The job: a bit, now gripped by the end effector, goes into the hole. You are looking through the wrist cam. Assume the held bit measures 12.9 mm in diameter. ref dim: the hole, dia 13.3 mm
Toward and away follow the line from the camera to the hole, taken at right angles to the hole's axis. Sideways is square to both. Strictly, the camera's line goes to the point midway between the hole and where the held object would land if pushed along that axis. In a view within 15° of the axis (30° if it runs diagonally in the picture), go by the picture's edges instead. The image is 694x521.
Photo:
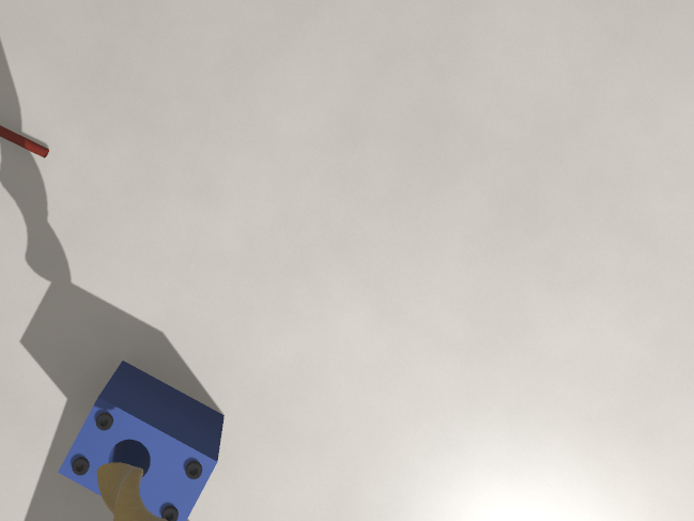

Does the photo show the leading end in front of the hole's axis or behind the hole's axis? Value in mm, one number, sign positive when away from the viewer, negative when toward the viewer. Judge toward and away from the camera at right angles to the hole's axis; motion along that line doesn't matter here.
-4.5

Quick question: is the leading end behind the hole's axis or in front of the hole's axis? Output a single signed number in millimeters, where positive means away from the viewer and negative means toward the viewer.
-4.5

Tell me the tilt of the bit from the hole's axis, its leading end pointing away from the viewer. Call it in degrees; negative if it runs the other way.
10
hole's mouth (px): (129, 460)
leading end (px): (118, 472)
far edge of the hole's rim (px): (120, 479)
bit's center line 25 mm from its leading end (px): (133, 511)
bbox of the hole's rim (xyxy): [108, 439, 150, 481]
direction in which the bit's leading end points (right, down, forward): [-0.34, 0.06, 0.94]
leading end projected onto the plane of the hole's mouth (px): (131, 445)
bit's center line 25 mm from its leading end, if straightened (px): (98, 517)
